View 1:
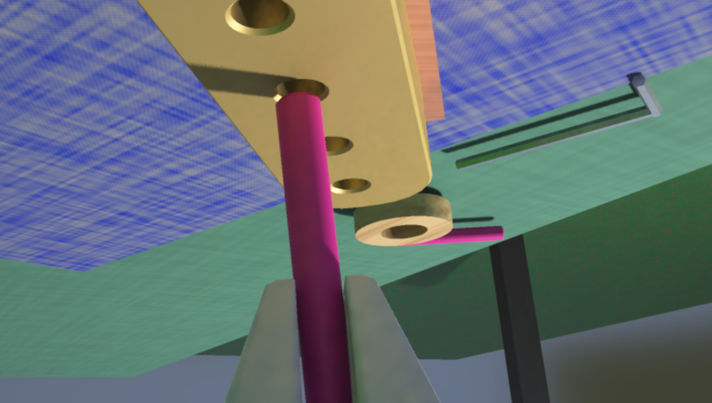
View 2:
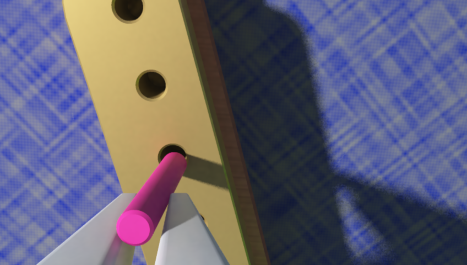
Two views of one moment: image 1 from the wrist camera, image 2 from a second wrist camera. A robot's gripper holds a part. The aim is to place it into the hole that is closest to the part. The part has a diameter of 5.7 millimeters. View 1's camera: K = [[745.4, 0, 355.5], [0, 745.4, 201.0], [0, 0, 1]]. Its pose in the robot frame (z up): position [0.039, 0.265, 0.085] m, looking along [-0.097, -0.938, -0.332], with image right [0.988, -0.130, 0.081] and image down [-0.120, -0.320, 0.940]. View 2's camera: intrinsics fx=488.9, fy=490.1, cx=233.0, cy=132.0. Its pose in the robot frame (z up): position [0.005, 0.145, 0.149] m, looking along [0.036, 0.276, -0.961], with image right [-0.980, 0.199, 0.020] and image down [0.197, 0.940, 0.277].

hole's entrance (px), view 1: (300, 93)
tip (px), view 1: (297, 99)
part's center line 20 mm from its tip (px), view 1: (314, 254)
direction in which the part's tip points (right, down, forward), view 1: [-0.12, -0.97, 0.22]
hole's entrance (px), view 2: (173, 158)
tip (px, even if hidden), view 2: (174, 163)
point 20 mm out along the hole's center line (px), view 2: (163, 191)
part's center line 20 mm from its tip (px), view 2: (160, 187)
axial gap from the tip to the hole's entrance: 1 mm
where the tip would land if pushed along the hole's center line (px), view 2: (175, 161)
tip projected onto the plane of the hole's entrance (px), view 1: (296, 89)
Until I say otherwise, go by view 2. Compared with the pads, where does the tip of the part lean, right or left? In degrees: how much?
3° right
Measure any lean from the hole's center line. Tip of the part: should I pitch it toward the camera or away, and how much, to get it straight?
Toward, 5°
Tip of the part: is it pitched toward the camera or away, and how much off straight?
Away, 5°
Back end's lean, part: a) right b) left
b
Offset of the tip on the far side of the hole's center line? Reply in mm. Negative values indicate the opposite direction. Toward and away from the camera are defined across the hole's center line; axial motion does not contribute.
1
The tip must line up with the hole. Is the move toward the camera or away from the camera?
toward
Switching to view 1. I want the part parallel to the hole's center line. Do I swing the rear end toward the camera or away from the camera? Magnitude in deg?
6° toward
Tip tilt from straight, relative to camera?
6° toward the camera.
